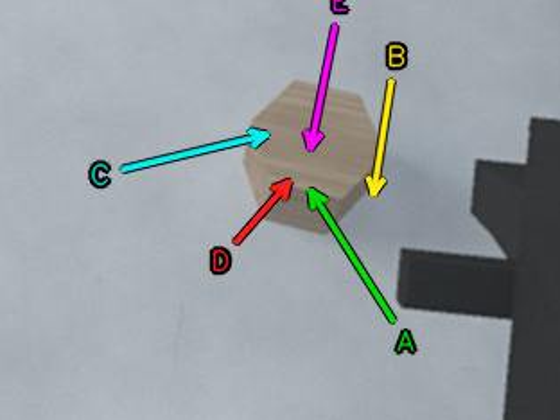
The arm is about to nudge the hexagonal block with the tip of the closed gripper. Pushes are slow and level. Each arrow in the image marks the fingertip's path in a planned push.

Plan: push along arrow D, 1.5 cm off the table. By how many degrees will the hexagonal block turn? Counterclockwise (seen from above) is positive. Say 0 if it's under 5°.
0
